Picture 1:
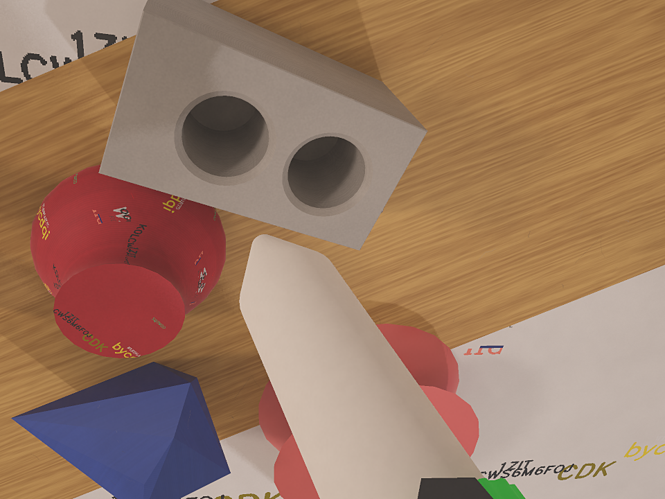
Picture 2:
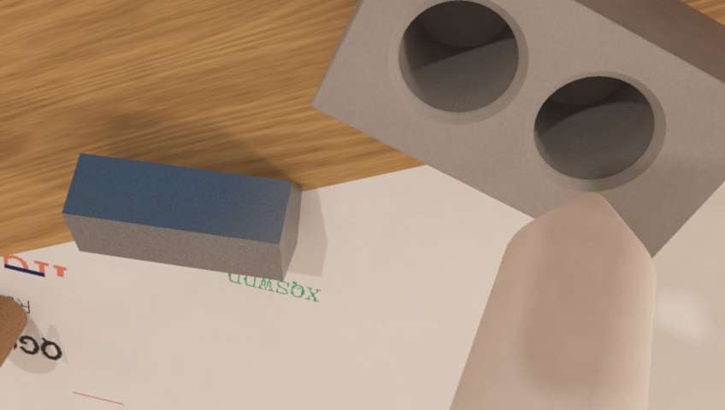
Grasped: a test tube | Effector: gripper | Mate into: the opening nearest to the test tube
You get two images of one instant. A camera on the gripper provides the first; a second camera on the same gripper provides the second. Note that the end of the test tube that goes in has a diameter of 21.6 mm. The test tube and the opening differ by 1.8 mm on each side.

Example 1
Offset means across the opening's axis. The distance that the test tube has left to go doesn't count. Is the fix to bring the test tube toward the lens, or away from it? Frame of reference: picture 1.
Toward the lens, 9.1 mm.
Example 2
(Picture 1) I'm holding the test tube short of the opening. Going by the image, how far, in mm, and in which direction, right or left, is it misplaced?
5.7 mm, right
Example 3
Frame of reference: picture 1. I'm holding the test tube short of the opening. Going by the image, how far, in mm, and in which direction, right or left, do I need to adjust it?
5.7 mm, left
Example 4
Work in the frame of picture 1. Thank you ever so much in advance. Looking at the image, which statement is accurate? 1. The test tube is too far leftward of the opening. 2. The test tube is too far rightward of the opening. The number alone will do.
2
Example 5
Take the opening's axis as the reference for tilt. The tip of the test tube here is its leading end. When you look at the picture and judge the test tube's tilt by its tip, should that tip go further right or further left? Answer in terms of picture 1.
The tip should go further right.
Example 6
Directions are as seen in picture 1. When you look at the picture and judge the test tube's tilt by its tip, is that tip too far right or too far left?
The tip is too far left.
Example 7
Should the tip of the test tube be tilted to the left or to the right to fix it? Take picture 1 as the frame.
The tip should be tilted to the right.
